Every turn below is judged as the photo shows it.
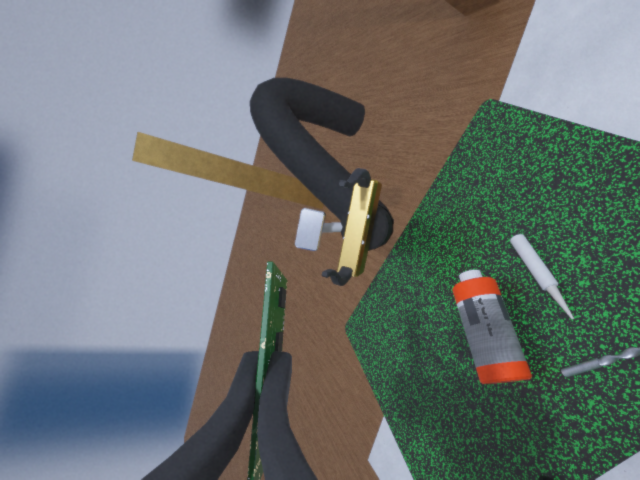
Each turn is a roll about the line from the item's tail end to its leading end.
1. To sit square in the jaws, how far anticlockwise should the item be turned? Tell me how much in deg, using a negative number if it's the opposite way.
2.1

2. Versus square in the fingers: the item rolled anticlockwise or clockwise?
Clockwise
